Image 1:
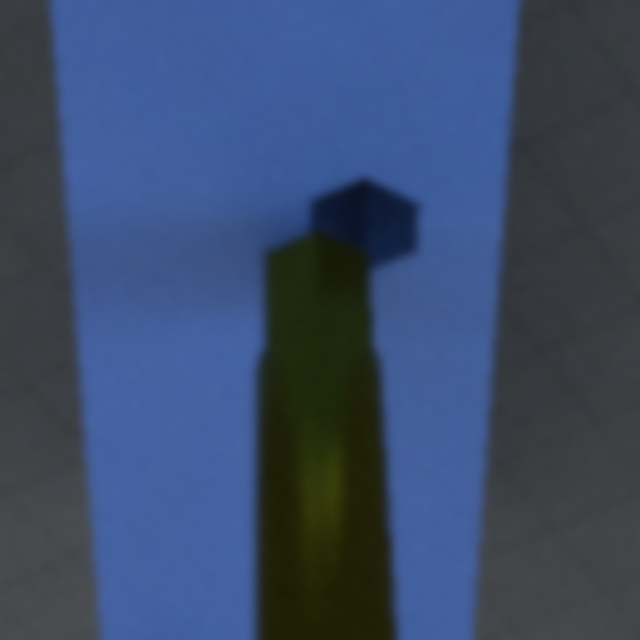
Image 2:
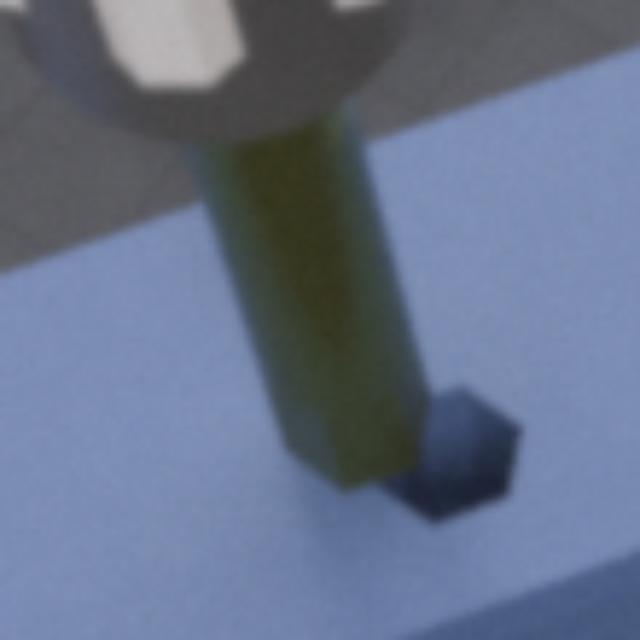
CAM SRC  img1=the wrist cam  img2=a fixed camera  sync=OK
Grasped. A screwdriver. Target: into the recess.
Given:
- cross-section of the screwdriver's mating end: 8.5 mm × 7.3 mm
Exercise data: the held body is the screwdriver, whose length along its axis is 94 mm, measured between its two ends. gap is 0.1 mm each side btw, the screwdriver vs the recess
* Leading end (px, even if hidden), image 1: [315, 270]
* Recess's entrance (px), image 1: [363, 226]
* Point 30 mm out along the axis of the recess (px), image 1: [353, 556]
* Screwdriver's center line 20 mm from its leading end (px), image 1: [322, 481]
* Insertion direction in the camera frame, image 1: [0.01, -0.65, 0.76]
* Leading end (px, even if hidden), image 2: [360, 428]
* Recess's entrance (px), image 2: [447, 454]
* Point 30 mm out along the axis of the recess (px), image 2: [363, 151]
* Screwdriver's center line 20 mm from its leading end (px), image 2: [306, 248]
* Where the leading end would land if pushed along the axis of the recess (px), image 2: [361, 431]
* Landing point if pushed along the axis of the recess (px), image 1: [316, 267]

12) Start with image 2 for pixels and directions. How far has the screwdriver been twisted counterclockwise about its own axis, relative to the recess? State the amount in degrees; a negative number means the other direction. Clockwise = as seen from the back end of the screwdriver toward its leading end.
0.4

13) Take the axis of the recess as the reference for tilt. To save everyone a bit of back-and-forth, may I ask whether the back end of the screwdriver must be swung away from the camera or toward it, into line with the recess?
Away

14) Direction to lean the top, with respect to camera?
Away from the camera.

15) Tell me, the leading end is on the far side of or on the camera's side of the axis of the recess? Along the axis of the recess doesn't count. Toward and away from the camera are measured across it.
Far side

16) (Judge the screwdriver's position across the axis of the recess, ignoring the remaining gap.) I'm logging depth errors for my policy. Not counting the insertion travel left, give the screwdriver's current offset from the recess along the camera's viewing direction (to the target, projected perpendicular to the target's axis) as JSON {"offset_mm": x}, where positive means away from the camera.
{"offset_mm": 2.8}
